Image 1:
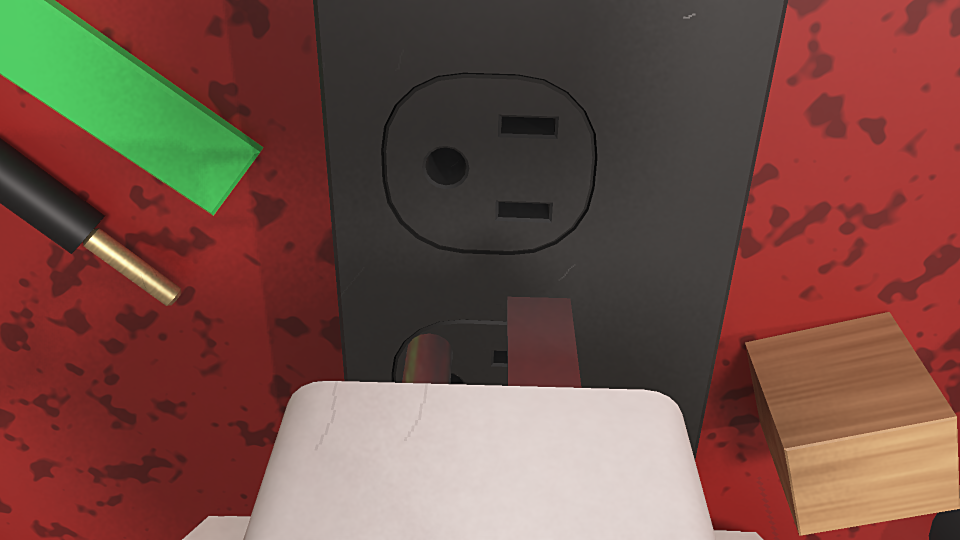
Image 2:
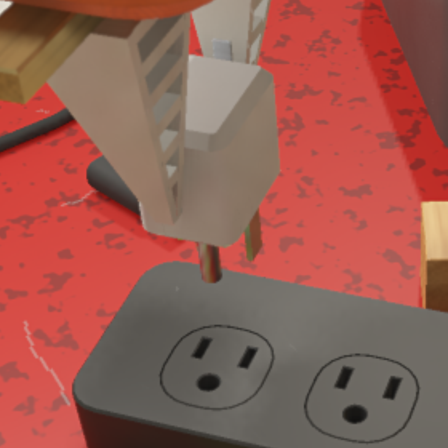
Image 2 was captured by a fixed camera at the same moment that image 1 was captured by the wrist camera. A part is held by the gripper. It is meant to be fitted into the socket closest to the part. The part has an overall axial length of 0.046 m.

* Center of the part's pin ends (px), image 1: (486, 350)
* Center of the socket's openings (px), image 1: (488, 169)
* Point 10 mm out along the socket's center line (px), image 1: (485, 202)
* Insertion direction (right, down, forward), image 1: [0.04, -0.52, 0.85]
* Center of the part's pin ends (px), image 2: (221, 262)
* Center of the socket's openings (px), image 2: (217, 366)
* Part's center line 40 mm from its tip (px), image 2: (203, 117)
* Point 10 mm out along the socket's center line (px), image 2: (213, 338)
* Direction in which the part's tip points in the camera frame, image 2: [-0.01, 0.72, 0.70]
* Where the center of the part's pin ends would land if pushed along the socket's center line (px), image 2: (235, 366)
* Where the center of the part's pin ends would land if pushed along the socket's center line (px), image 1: (495, 199)

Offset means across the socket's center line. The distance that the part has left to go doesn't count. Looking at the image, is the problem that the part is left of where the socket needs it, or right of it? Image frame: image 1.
It's right of it.

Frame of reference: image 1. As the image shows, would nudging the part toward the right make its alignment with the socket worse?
Yes

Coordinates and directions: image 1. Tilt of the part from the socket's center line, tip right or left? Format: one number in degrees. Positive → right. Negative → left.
-1

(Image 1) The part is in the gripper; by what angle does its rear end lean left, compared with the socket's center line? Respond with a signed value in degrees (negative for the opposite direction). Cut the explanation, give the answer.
-1

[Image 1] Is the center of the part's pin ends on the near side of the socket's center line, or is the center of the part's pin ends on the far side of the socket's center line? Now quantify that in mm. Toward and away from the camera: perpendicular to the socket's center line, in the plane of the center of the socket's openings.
Far side, 5 mm
